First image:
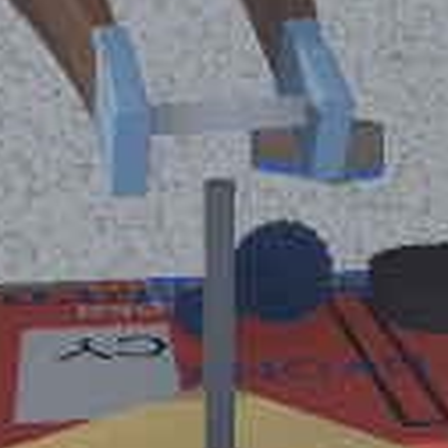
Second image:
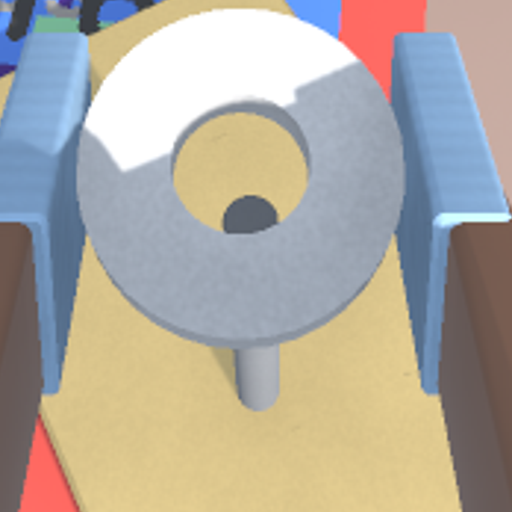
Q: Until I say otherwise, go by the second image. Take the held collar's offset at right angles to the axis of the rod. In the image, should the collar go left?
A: No
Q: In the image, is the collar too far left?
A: Yes
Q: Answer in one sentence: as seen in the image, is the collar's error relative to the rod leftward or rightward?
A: Its error is leftward.
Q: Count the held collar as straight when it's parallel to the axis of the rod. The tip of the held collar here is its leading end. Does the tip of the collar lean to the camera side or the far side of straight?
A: It leans to the far side, by 10°.
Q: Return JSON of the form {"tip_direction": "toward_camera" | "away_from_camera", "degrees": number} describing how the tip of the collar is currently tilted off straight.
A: {"tip_direction": "away_from_camera", "degrees": 10}
